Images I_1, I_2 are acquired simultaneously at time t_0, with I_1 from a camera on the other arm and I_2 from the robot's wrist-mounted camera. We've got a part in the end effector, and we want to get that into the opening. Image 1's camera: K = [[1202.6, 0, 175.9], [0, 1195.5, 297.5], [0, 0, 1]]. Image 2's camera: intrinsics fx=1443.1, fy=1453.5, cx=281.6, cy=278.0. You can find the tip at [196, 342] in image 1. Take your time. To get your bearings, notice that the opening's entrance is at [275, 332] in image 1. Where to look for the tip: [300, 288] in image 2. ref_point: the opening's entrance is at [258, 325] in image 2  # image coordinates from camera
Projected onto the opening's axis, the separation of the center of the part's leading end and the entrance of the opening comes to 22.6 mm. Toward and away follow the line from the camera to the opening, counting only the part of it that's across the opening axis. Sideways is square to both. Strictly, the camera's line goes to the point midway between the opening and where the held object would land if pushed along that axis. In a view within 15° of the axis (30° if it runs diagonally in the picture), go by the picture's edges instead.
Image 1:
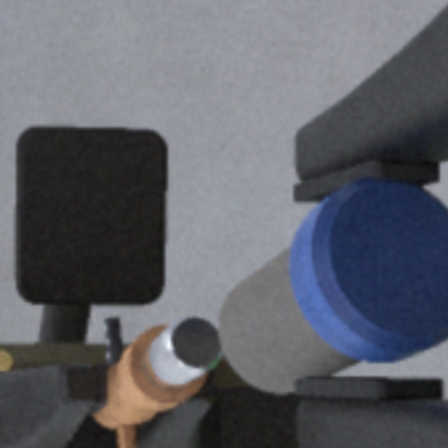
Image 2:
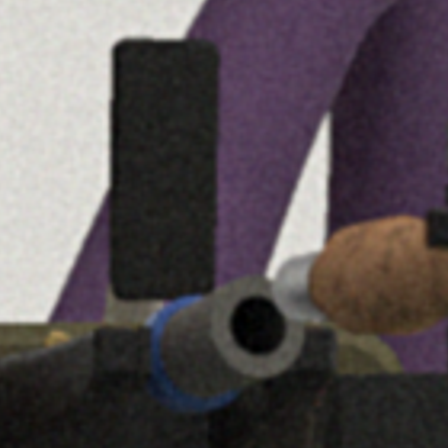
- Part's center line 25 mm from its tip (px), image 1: [159, 370]
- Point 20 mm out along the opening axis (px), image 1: [206, 373]
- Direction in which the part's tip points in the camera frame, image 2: [-0.33, 0.05, 0.94]
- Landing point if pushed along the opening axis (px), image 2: [225, 325]
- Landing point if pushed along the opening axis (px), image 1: [272, 291]
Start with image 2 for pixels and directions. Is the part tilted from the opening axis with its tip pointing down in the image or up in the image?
Up
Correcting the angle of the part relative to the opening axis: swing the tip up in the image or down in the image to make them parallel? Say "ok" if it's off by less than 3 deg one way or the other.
Down
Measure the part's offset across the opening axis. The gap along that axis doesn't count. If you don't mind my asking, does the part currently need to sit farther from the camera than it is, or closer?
farther
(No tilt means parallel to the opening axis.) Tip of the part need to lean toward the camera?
Yes
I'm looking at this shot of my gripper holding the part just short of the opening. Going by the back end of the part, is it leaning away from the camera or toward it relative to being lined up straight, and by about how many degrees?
Toward the camera, 8°
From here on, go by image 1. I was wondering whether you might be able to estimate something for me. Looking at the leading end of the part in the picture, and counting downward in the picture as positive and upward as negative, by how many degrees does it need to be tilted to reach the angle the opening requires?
-5°
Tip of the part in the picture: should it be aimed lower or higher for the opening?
higher
